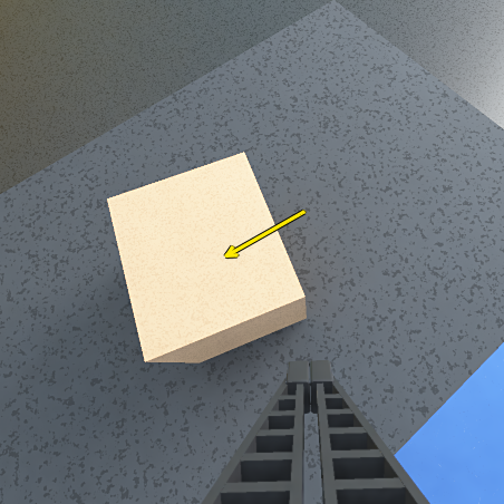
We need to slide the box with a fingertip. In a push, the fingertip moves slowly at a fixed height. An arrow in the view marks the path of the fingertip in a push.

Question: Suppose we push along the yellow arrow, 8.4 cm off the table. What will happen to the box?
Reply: It slides, and turns clockwise by about 20° (seen from above).

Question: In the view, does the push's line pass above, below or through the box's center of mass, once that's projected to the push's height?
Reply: Below it

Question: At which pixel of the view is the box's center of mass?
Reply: [220, 266]

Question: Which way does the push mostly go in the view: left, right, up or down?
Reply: left

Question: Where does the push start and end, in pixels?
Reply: From [303, 212] to [226, 255]
